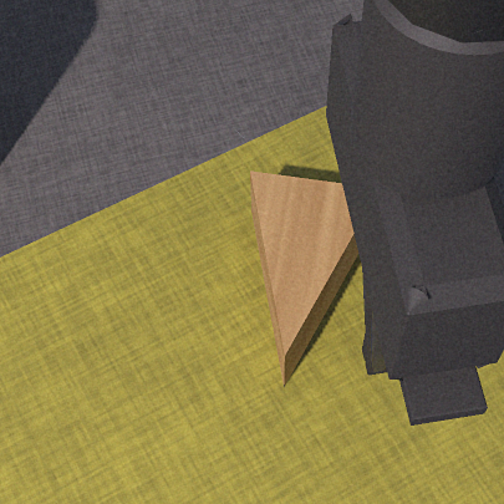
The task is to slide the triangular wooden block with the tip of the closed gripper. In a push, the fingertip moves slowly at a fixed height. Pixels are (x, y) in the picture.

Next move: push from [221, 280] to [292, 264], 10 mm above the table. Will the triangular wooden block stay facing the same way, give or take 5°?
Yes
